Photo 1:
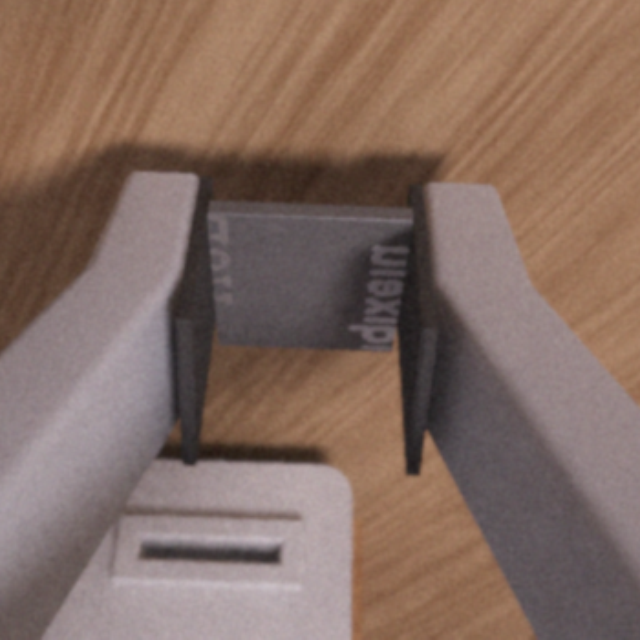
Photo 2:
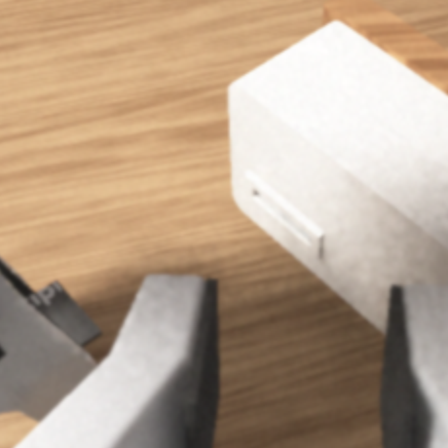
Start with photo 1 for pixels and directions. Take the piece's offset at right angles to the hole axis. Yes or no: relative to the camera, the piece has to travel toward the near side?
Yes

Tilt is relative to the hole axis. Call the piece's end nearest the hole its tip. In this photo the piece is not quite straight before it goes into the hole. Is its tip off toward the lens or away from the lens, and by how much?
Away from the lens, 2°

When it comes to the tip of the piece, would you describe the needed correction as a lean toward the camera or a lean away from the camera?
Toward

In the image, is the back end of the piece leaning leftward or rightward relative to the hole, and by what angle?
Rightward, 2°

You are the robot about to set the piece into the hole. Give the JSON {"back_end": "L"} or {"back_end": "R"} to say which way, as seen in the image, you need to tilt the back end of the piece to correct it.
{"back_end": "L"}

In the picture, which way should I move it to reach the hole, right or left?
left
